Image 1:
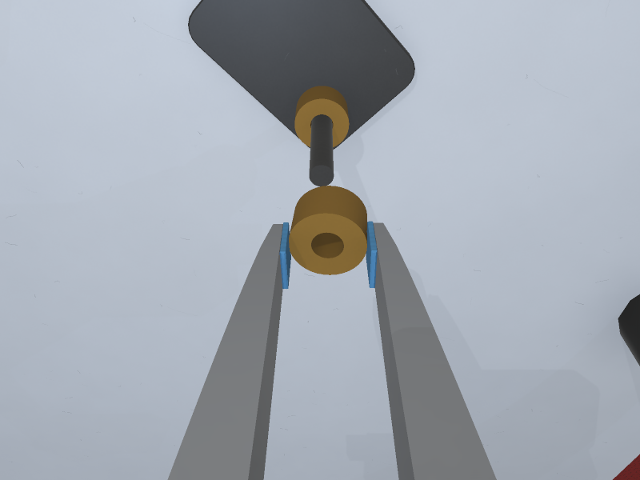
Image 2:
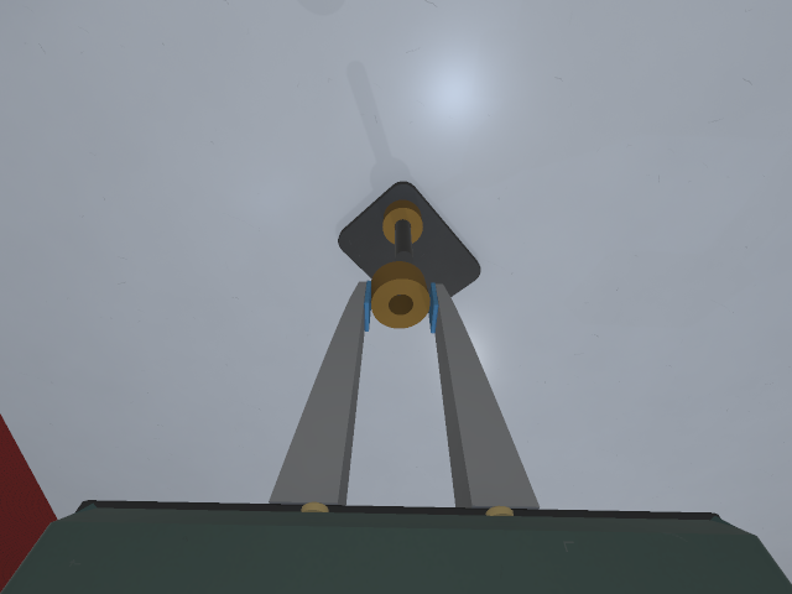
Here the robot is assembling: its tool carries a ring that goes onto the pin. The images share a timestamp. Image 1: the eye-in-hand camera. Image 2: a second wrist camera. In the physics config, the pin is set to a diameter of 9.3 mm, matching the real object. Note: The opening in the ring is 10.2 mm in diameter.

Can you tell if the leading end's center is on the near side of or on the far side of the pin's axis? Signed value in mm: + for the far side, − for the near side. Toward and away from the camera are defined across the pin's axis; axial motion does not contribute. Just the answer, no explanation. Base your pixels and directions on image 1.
0.0
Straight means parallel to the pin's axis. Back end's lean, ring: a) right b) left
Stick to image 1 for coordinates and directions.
b
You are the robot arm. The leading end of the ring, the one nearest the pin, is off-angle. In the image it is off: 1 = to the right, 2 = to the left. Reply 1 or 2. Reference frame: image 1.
1
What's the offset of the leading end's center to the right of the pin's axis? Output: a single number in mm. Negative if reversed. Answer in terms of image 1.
3.2
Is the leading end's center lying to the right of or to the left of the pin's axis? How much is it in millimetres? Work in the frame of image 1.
right, 3.2 mm
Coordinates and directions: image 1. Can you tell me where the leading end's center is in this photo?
(330, 216)
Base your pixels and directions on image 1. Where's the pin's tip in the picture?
(321, 176)
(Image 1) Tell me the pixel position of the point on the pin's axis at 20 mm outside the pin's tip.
(321, 205)
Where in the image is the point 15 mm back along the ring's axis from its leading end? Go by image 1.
(327, 244)
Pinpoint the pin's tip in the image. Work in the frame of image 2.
(404, 259)
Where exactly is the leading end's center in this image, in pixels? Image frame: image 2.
(397, 285)
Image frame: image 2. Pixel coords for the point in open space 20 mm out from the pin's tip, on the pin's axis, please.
(404, 278)
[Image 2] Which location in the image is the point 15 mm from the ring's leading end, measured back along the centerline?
(400, 304)
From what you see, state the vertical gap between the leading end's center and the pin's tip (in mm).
26.3 mm
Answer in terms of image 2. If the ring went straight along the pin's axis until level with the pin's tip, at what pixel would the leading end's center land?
(397, 259)
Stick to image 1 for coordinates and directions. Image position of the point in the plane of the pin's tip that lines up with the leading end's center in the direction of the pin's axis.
(329, 175)
